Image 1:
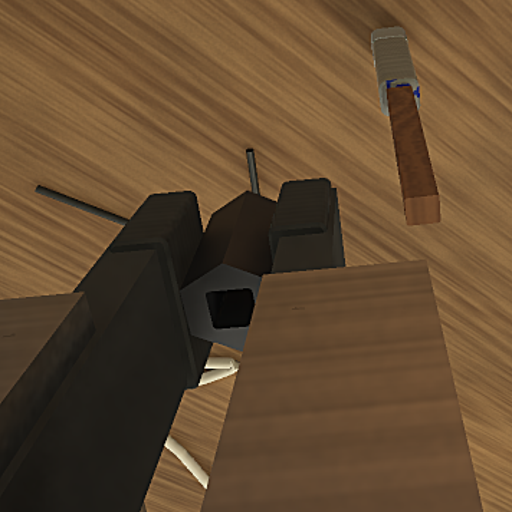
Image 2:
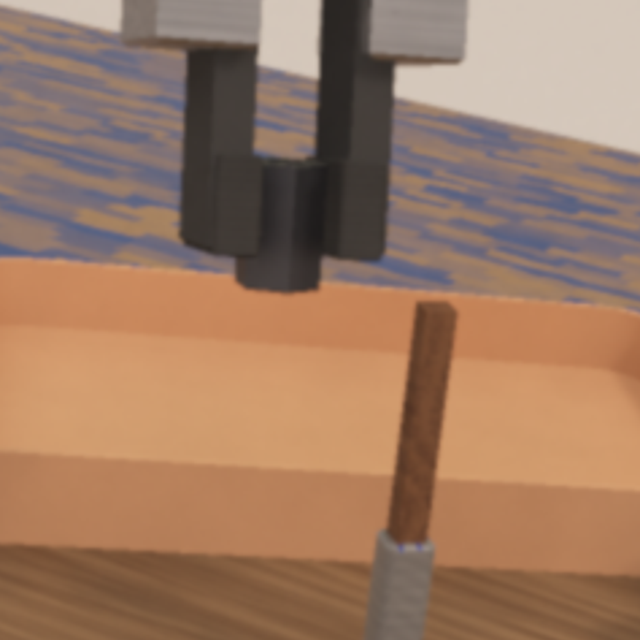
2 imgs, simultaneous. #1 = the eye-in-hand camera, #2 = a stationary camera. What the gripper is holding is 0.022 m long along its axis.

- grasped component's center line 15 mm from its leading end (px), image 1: (240, 278)
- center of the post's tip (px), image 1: (422, 210)
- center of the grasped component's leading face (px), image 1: (254, 228)
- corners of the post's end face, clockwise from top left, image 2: (415, 300), (447, 301), (459, 311), (426, 311)
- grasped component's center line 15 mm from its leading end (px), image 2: (281, 203)
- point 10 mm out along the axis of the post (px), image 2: (444, 253)
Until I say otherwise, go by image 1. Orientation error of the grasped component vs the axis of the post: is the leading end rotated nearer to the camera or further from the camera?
further
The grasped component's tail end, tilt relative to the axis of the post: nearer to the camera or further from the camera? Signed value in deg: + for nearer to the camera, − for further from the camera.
+7
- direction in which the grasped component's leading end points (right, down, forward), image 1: [-0.03, -0.40, 0.92]
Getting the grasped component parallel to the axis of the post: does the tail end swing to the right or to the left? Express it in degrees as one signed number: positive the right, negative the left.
+1
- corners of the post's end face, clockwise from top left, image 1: (404, 198), (439, 194), (440, 222), (406, 226)
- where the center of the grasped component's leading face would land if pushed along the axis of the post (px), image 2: (275, 299)
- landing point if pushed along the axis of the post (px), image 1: (256, 220)
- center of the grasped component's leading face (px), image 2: (276, 286)
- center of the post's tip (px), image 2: (437, 306)
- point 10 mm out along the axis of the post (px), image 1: (430, 246)
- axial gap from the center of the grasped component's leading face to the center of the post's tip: 2 mm
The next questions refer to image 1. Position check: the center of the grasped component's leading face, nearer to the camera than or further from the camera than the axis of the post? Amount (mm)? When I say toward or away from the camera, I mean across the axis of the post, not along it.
further, 2 mm
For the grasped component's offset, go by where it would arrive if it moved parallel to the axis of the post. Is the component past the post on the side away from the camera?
Yes
